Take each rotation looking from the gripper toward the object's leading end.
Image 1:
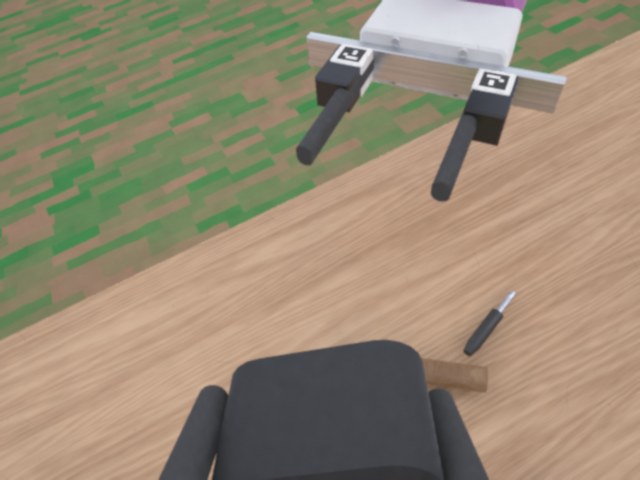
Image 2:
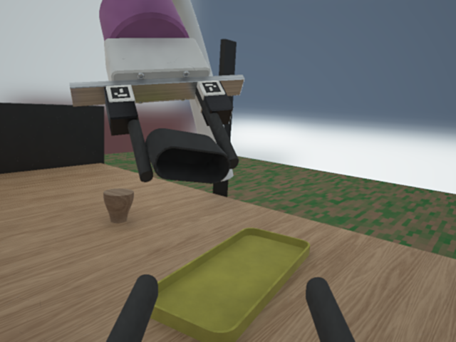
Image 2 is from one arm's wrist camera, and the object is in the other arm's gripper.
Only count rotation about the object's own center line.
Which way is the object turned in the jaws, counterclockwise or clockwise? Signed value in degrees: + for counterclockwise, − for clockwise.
15.3
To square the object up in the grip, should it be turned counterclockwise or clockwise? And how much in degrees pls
clockwise, 15.3°
